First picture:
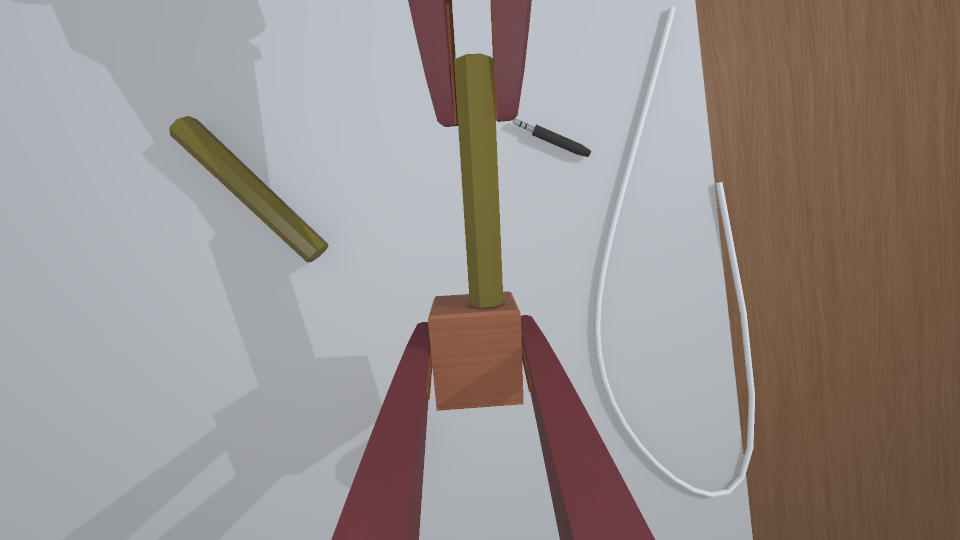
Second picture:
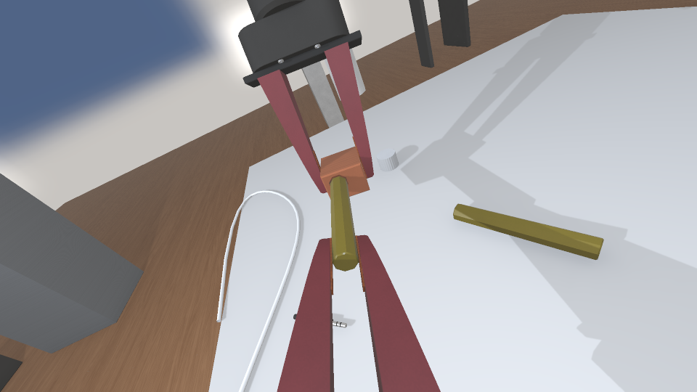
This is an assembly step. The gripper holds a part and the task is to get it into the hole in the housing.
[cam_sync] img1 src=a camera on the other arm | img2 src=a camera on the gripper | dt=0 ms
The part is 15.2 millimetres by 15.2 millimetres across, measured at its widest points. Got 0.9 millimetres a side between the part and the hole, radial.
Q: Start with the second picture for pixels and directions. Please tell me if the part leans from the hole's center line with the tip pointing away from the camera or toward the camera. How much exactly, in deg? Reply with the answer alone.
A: 0 degrees
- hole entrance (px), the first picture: (486, 303)
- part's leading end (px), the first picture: (486, 303)
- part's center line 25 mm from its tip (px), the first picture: (483, 249)
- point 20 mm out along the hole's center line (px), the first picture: (484, 261)
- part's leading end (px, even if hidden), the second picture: (338, 183)
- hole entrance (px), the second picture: (338, 183)
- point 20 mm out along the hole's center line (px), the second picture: (339, 194)
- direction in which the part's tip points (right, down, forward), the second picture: [-0.07, -0.52, 0.85]
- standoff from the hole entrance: 0.2 mm
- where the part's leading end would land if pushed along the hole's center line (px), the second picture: (338, 183)
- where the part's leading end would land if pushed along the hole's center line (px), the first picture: (486, 303)
